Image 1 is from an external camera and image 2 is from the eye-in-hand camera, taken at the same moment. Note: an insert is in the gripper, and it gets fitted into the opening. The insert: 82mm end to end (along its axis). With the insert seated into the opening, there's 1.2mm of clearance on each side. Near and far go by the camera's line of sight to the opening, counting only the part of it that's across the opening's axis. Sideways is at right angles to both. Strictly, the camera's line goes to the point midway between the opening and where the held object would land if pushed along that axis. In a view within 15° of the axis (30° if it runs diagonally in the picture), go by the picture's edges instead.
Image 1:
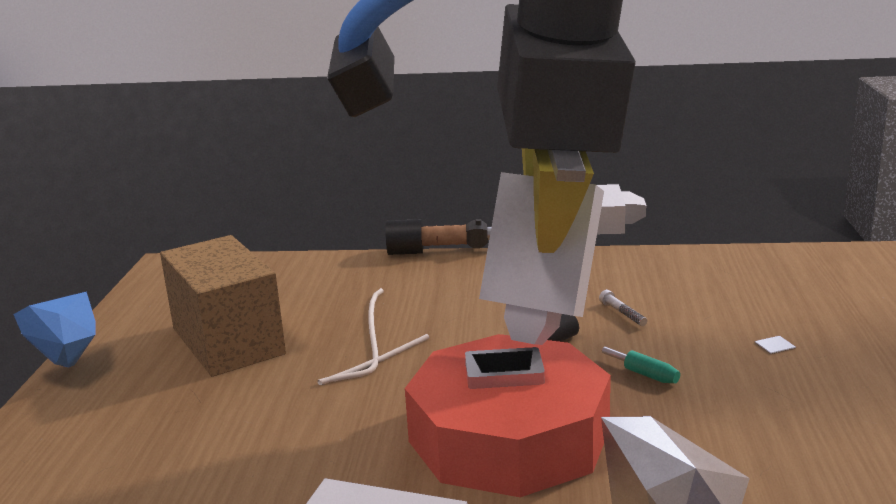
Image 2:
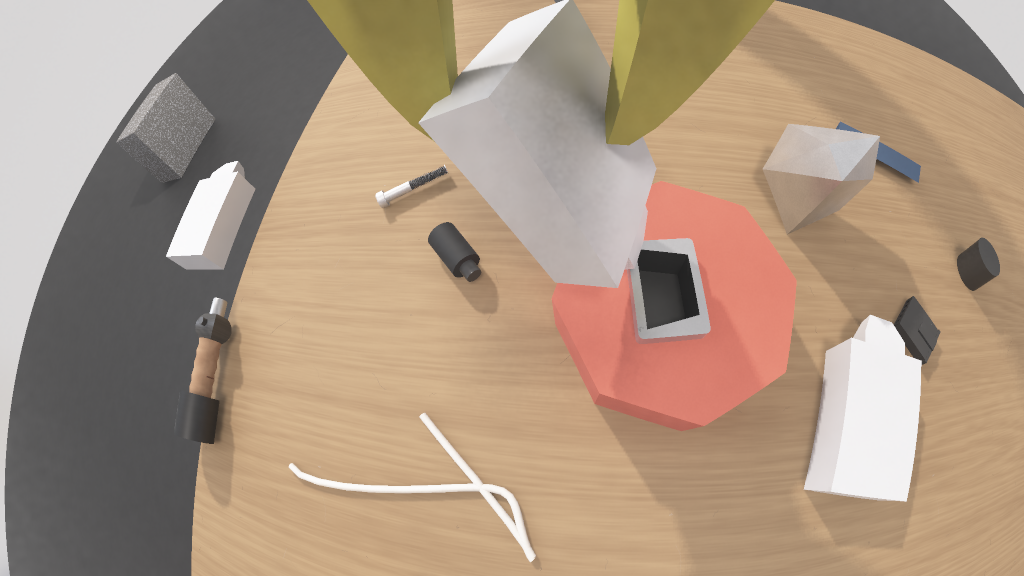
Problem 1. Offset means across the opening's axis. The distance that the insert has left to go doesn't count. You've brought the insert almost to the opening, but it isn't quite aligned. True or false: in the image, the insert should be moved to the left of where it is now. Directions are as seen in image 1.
True
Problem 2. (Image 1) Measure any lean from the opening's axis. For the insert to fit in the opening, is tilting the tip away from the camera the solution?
Yes
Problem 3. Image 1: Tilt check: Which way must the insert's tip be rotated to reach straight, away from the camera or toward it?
The tip must be rotated 25° away from the camera.
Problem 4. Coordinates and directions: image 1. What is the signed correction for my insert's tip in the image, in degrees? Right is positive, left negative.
11°
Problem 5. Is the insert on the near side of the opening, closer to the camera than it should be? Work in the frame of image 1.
No
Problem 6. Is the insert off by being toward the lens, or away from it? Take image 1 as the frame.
Away from the lens, 15 mm.
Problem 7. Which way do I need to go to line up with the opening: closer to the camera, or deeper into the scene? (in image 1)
Closer to the camera.
